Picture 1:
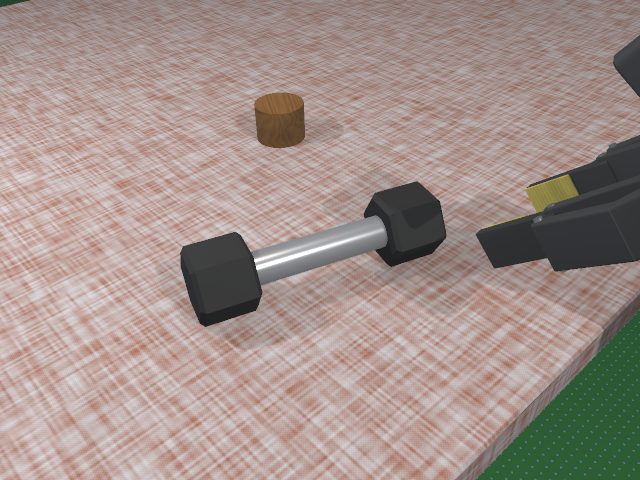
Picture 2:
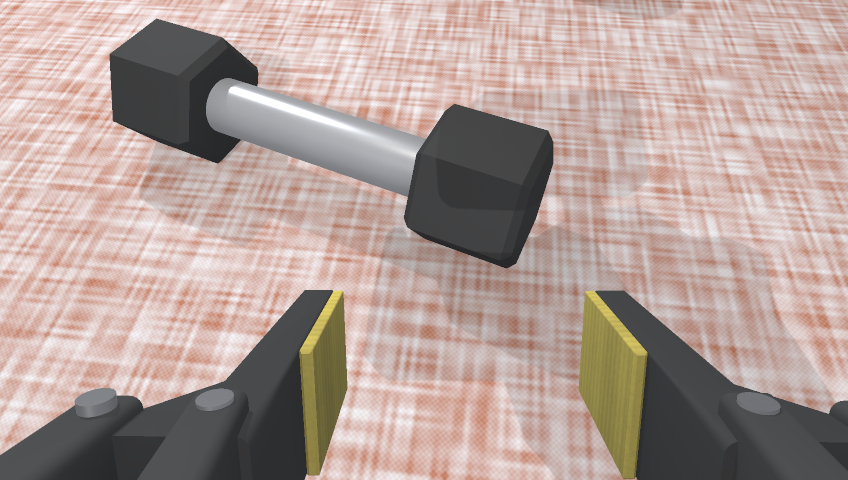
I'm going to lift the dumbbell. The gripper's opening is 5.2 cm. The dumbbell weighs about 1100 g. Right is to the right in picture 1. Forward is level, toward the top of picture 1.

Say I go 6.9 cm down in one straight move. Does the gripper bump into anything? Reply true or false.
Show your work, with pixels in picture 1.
Path of the gripper's tip: (513, 224) to (496, 306)
Height above the table: 7.0 cm to 0.1 cm
After 6.2 cm, a finger hits the table at (526, 291).
Answer: true
